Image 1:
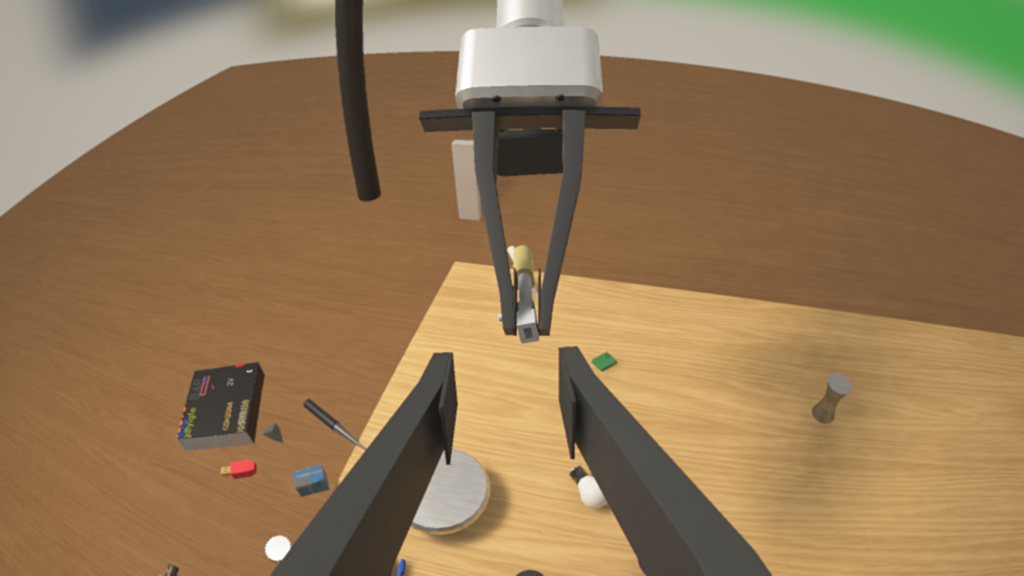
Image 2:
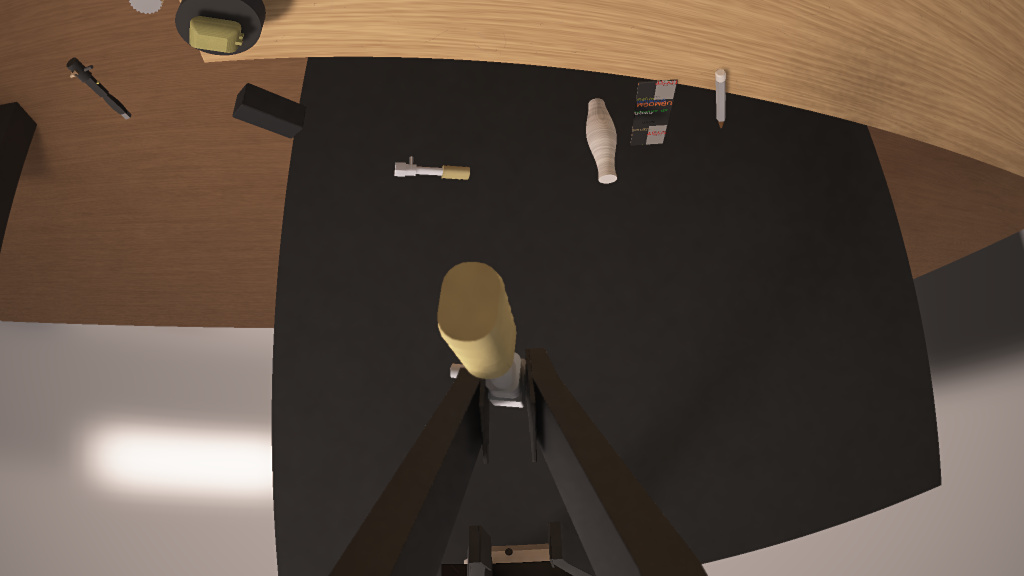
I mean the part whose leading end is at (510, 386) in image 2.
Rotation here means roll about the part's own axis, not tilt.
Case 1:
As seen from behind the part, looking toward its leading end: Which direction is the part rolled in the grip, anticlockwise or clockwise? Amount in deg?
clockwise, 8.1°
